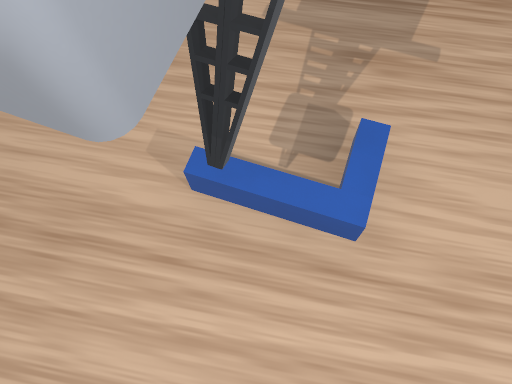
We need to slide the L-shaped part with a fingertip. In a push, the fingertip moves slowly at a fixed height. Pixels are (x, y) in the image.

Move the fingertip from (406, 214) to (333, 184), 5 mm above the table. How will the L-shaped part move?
It slides, and turns counterclockwise by about 15° (seen from above).
